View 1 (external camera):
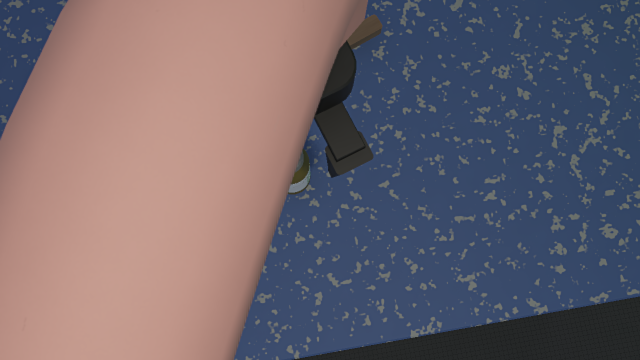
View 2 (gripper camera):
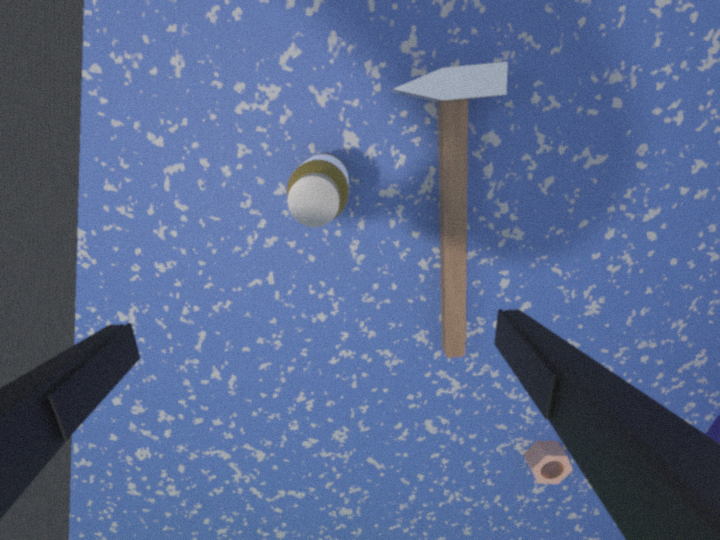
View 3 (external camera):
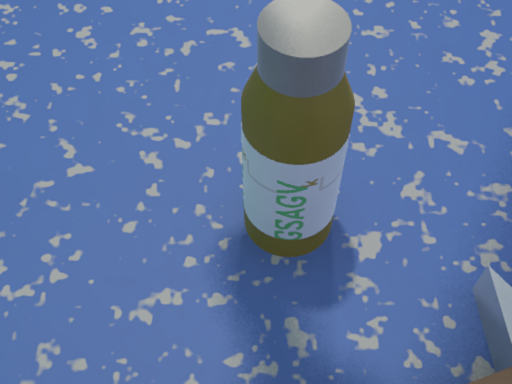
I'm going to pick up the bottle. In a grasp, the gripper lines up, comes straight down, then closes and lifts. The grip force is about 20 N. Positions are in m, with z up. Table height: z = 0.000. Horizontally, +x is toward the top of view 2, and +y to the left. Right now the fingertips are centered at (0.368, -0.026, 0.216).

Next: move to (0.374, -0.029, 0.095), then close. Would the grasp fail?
Yes
